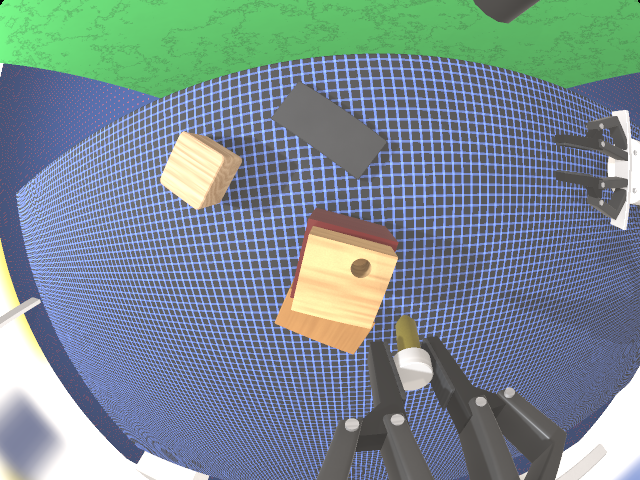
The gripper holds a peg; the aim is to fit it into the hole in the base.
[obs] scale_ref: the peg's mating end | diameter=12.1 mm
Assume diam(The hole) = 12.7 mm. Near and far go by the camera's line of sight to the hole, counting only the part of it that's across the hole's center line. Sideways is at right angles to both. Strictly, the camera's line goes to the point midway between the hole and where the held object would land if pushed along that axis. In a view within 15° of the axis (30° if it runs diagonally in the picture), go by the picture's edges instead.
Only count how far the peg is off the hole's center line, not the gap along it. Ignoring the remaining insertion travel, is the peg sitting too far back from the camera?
Yes.
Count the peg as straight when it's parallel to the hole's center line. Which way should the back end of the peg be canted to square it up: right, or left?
It should be canted right.
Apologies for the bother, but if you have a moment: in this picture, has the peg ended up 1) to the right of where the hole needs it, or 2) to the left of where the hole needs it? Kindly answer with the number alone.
1
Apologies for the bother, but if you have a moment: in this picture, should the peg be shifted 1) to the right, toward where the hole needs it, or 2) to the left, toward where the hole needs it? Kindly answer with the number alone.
2
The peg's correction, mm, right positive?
-15.4 mm
